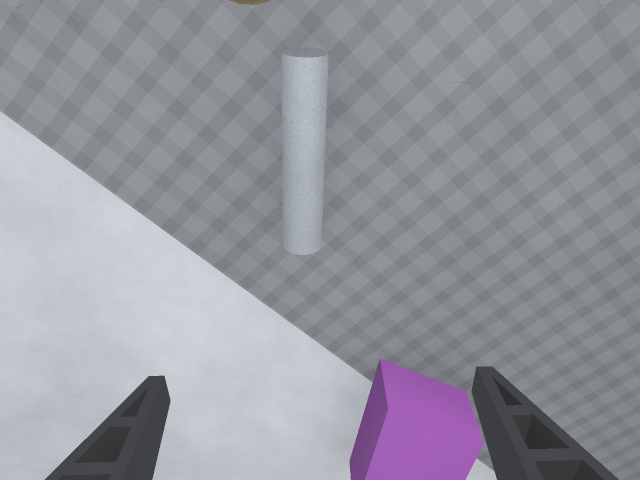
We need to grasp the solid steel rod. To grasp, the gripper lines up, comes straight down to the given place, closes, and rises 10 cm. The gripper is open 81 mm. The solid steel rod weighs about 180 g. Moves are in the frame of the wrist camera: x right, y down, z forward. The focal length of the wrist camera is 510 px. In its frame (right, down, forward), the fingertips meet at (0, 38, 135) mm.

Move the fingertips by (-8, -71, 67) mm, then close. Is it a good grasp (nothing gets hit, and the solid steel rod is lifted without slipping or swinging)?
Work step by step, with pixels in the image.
Open fingertips: (198, 158) and (403, 153)
Their height above the table: 26 mm
Way in: clear.
Between the pads: nothing. They close 7 mm short of it.
Answer: No.

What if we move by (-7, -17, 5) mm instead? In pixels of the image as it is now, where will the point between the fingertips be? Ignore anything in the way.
(295, 317)

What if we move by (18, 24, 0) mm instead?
(390, 473)
